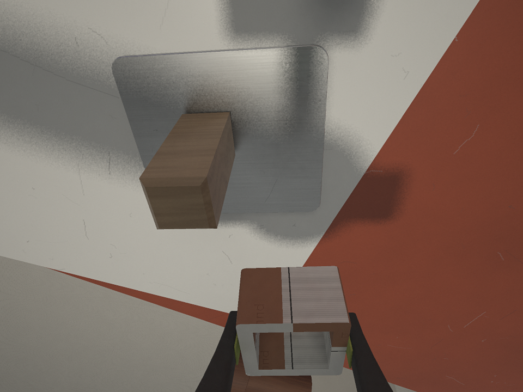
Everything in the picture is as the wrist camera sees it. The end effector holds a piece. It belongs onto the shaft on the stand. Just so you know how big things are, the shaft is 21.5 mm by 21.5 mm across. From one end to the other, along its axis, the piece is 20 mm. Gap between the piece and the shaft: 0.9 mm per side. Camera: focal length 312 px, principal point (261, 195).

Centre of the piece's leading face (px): (289, 296)
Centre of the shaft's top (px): (178, 208)
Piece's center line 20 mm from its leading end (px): (293, 351)
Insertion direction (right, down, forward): [0.05, -0.59, 0.80]
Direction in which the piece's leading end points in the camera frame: [0.02, -0.60, 0.80]
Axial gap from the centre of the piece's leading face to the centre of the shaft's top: 8 mm
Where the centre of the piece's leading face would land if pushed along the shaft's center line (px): (289, 279)
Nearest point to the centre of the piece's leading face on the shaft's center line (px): (171, 224)
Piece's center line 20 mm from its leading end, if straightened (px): (291, 350)
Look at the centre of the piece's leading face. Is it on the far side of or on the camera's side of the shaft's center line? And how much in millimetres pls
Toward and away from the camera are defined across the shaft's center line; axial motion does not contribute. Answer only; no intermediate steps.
Far side, 27 mm
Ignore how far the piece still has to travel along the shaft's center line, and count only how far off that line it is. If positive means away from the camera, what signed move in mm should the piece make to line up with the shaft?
-27 mm
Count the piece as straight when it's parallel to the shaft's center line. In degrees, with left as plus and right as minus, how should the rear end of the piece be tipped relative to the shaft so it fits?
+2°
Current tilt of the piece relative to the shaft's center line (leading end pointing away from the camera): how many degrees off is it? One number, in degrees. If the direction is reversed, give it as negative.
-1
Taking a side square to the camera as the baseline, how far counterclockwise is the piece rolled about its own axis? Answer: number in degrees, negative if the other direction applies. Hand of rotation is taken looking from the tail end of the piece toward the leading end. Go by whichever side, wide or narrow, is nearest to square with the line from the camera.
-1
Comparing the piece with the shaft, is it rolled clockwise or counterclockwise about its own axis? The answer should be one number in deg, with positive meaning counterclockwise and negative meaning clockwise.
0
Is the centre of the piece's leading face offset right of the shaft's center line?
Yes
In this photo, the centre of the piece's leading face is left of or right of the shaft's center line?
Right
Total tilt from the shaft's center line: 2 degrees
